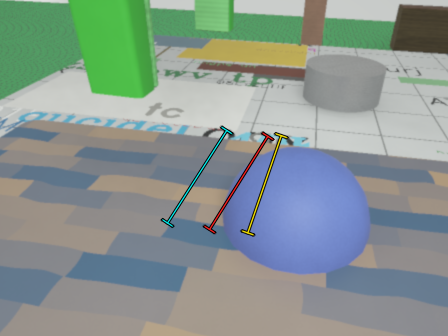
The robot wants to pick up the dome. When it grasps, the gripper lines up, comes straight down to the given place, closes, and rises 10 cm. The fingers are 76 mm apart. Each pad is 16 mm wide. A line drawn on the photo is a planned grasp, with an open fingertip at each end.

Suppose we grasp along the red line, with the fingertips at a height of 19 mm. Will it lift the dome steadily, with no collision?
No.
